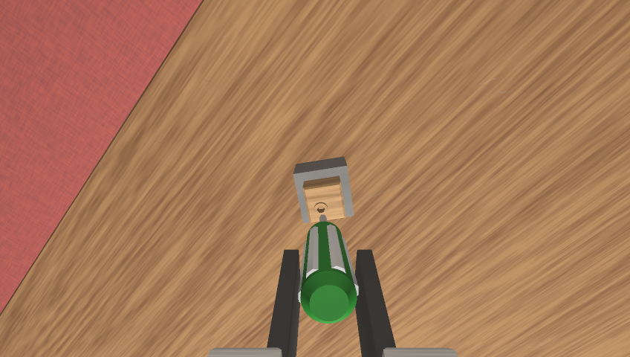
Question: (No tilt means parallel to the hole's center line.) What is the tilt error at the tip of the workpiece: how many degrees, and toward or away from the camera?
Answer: 12° away from the camera
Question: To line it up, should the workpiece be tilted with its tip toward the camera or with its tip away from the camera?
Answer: Tilt it 12° with its tip toward the camera.
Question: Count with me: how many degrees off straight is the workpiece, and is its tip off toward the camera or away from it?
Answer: 12 degrees, away from the camera.
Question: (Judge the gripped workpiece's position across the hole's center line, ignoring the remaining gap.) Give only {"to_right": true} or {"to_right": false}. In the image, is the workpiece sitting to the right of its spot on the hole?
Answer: {"to_right": true}
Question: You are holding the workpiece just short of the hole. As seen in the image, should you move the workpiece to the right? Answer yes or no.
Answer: No
